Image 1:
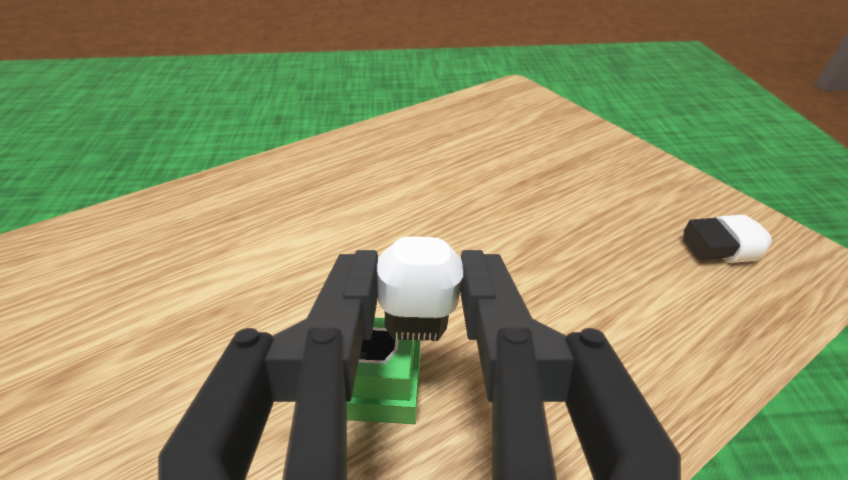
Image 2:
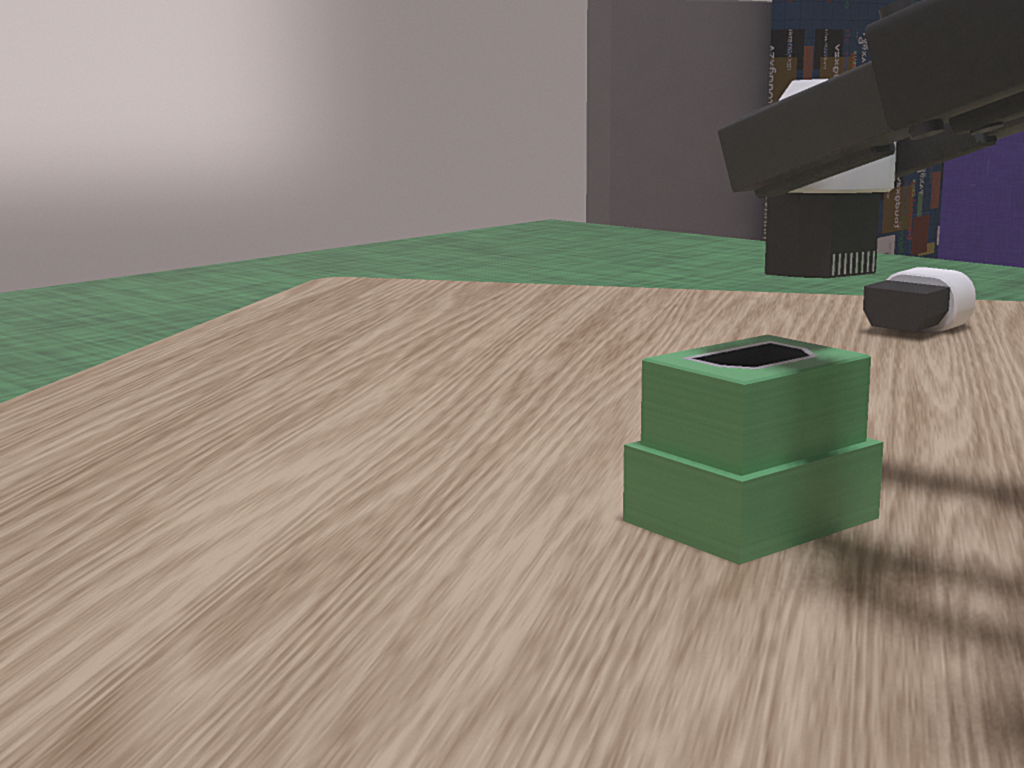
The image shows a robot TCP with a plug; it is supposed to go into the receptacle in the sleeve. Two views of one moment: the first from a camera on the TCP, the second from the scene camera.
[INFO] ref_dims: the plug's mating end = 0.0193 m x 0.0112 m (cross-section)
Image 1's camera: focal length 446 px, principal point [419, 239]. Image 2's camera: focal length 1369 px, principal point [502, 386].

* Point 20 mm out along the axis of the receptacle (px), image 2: [761, 236]
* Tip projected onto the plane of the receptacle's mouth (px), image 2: [822, 342]
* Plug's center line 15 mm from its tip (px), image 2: [829, 186]
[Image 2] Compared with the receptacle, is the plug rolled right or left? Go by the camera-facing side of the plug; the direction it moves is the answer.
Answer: Right
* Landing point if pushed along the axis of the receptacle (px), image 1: [416, 346]
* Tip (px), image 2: [825, 273]
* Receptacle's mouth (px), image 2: [756, 356]
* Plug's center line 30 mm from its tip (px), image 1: [421, 256]
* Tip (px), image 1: [415, 325]
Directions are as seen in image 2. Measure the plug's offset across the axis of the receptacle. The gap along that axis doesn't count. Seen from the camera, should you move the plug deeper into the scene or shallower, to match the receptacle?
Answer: Shallower
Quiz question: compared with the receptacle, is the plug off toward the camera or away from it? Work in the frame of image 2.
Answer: Away from it
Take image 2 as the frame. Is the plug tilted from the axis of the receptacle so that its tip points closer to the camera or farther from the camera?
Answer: Closer
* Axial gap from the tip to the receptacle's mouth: 12 mm
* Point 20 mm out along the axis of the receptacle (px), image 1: [359, 307]
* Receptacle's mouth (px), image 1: [365, 344]
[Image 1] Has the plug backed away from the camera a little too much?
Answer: No
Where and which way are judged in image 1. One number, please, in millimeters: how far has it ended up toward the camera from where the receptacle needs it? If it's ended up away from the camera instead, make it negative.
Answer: +3 mm
